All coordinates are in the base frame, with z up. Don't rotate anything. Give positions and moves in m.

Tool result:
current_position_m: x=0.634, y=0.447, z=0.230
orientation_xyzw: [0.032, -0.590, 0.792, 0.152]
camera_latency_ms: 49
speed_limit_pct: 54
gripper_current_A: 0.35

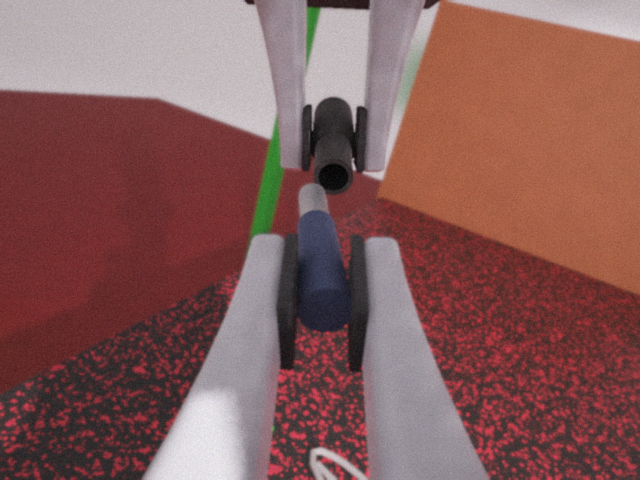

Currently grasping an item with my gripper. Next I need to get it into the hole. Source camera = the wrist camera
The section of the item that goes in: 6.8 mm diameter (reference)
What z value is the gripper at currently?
0.230
